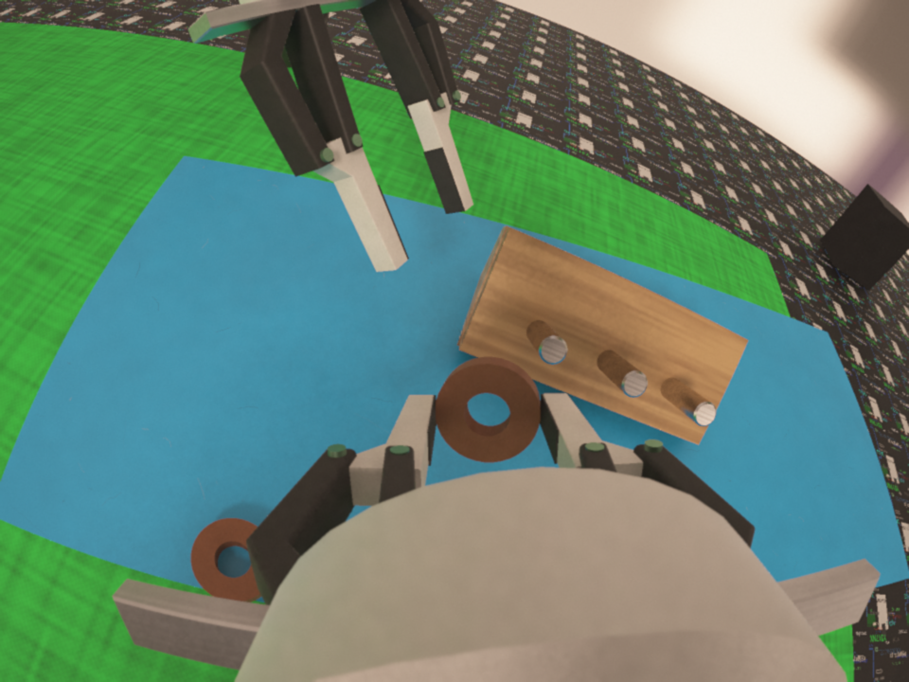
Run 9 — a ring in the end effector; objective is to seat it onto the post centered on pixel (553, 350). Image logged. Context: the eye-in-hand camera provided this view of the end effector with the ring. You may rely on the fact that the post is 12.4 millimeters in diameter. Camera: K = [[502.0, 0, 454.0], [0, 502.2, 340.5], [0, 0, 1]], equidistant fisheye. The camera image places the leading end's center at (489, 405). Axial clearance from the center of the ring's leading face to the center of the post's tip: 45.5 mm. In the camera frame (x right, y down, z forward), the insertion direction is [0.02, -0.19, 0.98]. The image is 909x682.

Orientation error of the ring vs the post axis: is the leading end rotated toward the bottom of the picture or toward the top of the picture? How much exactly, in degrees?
up, 2 deg
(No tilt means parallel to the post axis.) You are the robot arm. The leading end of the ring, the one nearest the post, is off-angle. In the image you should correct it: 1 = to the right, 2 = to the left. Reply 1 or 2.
2
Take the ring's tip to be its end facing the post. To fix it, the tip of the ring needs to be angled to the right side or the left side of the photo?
It needs to be angled to the left side.
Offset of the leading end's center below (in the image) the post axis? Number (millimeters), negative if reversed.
8.8
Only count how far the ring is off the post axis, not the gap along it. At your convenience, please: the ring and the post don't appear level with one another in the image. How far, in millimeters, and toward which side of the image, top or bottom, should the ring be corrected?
Toward the top, 8.8 mm
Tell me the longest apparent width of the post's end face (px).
25 px
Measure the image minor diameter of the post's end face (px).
24 px
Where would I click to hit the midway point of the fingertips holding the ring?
(488, 409)
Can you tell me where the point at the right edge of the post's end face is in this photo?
(565, 350)
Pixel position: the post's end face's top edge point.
(554, 338)
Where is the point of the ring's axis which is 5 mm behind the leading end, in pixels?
(488, 410)
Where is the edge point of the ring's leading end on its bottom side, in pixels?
(488, 451)
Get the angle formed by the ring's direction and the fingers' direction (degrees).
8 deg
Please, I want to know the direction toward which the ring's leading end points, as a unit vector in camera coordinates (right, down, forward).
[0.16, -0.23, 0.96]
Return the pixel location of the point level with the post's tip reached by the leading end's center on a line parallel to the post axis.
(484, 371)
